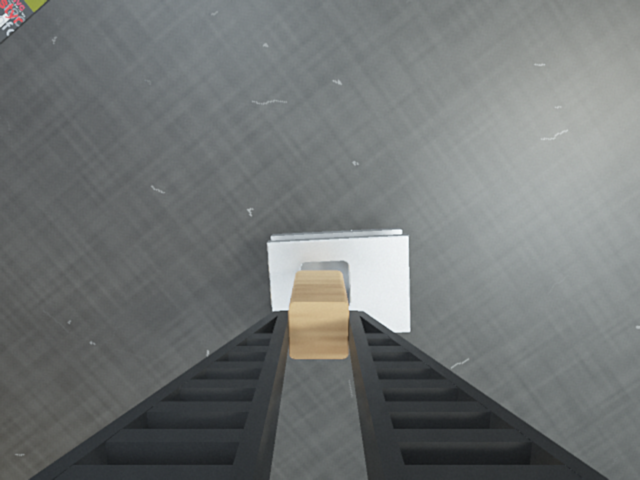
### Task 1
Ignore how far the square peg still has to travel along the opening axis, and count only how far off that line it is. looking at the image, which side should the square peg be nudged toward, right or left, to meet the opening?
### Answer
right
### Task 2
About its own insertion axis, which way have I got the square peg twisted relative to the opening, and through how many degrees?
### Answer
Clockwise, through 3 degrees.
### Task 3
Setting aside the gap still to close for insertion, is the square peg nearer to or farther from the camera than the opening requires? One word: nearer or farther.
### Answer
farther
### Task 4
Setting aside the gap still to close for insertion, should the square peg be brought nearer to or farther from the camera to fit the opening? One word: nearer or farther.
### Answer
nearer
